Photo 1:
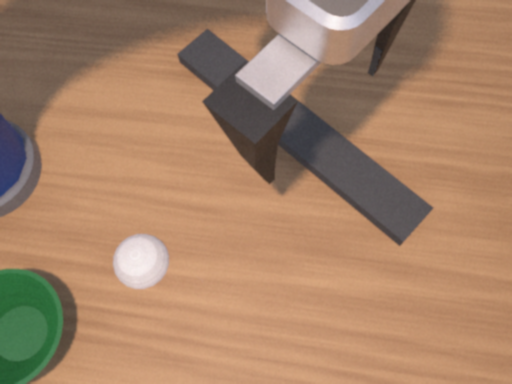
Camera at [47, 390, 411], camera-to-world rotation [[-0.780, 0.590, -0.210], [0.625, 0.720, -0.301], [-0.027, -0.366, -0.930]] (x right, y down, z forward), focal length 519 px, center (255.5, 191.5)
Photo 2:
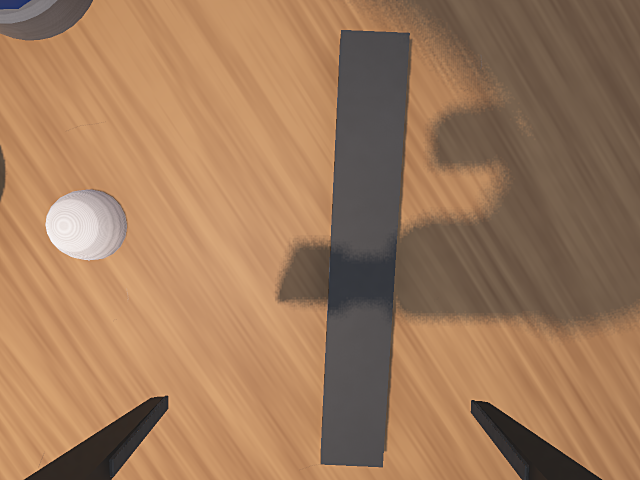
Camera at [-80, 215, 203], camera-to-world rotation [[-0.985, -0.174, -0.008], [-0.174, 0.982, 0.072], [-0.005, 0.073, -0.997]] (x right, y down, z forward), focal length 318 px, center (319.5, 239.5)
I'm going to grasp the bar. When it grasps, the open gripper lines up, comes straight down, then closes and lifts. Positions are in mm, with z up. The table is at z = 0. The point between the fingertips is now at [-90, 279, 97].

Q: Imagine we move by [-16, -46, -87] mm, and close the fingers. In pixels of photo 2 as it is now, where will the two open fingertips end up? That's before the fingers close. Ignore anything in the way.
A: [273, 253] and [445, 255]

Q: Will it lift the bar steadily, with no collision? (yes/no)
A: yes

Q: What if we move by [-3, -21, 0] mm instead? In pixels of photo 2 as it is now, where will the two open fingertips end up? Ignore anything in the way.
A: [185, 344] and [491, 348]

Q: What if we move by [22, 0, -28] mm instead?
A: [149, 355] and [390, 358]

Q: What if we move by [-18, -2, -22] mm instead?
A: [237, 374] and [489, 377]
